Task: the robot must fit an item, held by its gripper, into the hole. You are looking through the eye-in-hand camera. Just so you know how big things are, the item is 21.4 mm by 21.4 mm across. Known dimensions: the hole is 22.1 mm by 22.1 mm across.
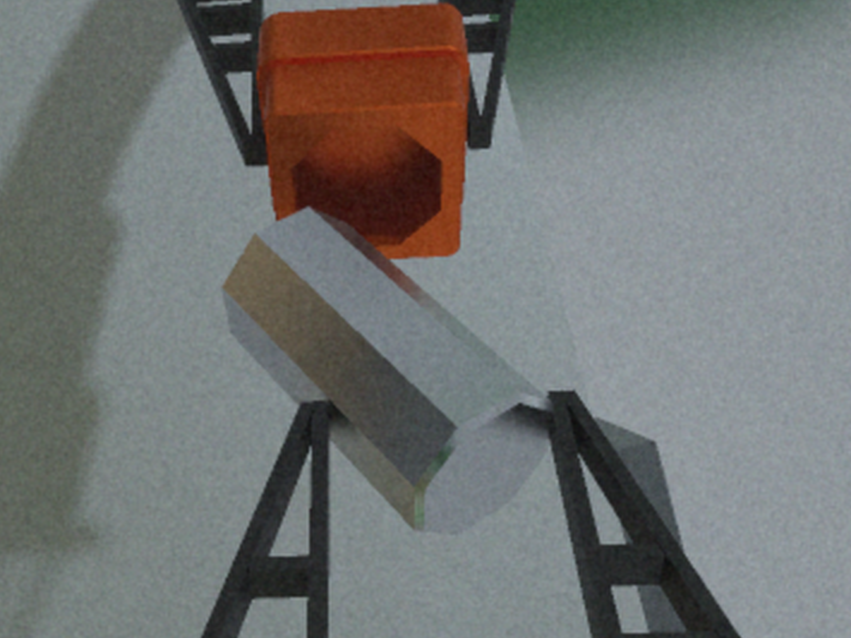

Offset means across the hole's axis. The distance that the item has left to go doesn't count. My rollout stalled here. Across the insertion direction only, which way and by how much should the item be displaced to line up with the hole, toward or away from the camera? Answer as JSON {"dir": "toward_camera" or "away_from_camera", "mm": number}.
{"dir": "toward_camera", "mm": 4.1}

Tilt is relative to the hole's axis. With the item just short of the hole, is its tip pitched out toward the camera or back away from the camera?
Back away from the camera

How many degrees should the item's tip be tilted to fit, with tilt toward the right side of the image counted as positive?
34°

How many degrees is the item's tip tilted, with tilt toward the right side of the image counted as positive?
-34°

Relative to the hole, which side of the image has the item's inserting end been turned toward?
Left

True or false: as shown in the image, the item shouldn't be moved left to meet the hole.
True

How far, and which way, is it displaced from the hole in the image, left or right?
12.1 mm left

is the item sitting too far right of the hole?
no
